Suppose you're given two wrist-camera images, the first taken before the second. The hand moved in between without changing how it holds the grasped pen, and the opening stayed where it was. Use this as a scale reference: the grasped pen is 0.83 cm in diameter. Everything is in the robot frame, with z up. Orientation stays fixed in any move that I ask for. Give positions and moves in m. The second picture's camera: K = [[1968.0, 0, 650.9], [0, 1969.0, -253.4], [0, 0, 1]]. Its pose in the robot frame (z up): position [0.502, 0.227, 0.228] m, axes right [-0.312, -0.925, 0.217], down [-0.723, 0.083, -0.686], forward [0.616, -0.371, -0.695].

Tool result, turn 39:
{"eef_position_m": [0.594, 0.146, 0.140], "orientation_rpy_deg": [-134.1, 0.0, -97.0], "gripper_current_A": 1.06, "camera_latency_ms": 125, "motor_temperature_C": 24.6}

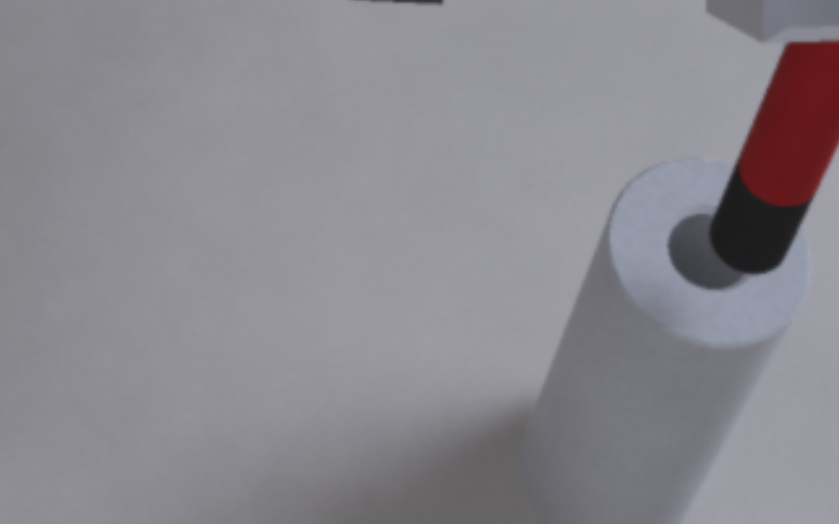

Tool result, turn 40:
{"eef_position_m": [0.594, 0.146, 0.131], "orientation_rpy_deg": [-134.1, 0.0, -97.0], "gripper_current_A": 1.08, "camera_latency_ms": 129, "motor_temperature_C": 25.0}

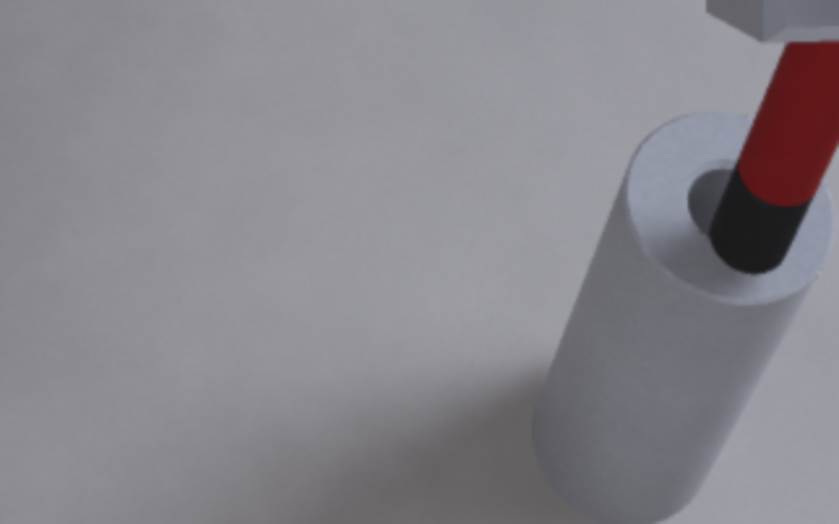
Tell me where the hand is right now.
[0.594, 0.146, 0.131]
